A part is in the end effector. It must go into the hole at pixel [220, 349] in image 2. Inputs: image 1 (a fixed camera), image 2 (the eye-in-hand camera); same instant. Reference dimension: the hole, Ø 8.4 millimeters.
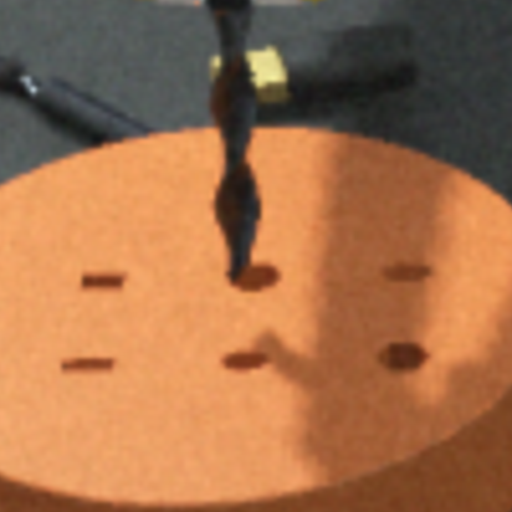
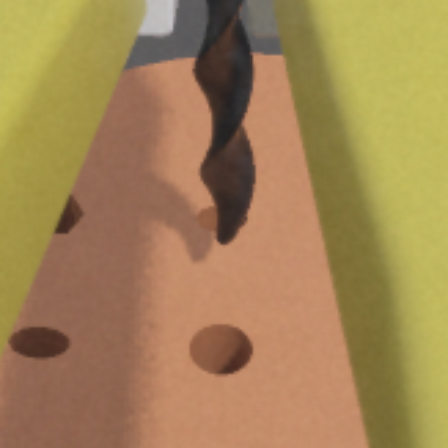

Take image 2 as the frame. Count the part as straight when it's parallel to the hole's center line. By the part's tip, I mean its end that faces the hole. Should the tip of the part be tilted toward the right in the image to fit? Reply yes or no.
no
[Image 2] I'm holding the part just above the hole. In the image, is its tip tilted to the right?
Yes
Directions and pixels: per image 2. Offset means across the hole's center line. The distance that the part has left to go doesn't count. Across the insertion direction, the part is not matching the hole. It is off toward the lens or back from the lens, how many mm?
Back from the lens, 13.2 mm.
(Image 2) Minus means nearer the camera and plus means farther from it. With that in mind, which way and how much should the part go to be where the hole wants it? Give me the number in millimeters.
-13.2 mm
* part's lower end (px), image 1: (238, 267)
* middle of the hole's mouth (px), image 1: (254, 277)
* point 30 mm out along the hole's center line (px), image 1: (239, 112)
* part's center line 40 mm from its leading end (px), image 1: (230, 38)
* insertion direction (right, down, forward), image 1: [0.07, 0.84, 0.54]
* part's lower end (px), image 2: (229, 224)
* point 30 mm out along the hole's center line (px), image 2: (226, 205)
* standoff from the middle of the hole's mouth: 10.4 mm
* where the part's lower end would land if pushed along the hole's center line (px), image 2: (227, 272)
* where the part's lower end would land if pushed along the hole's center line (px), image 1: (243, 324)
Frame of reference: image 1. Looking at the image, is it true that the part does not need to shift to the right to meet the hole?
No
